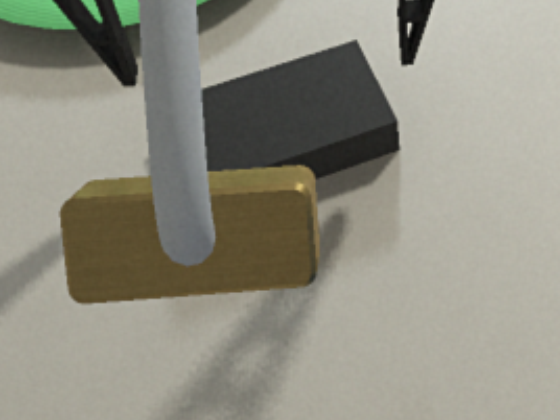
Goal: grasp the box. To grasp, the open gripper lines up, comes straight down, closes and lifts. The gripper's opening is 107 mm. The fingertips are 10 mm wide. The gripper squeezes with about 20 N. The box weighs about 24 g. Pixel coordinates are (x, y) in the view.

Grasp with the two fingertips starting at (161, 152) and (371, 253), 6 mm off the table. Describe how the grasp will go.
It slips out as the fingers close.
